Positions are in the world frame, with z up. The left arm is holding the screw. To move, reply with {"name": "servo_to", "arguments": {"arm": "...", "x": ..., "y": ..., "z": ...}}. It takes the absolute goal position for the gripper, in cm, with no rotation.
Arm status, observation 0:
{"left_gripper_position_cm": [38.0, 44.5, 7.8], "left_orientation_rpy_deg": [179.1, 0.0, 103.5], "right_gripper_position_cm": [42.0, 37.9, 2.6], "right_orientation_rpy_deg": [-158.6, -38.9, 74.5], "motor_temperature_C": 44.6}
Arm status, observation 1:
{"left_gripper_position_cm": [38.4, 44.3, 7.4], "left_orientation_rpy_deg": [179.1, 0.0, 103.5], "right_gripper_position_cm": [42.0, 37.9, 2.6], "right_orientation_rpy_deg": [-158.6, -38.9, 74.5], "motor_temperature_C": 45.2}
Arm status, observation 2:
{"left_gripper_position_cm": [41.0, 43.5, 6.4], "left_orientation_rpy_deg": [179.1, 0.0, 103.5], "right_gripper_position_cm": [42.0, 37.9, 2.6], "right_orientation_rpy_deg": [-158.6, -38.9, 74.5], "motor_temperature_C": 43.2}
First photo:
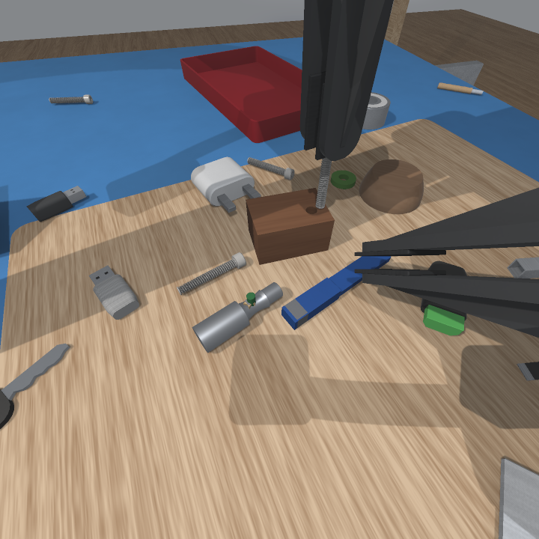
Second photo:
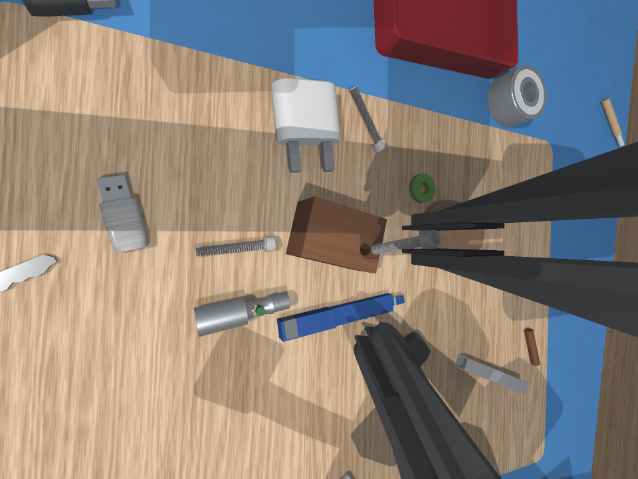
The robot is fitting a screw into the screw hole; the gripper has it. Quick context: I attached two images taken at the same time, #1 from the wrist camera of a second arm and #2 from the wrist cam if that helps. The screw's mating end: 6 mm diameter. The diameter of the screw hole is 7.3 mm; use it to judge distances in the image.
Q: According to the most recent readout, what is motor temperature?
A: 43.2 C
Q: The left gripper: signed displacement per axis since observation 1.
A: [2.6, -0.8, -1.0]
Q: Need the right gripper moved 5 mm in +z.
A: {"name": "servo_to", "arguments": {"arm": "right", "x": 42.0, "y": 37.9, "z": 3.1}}
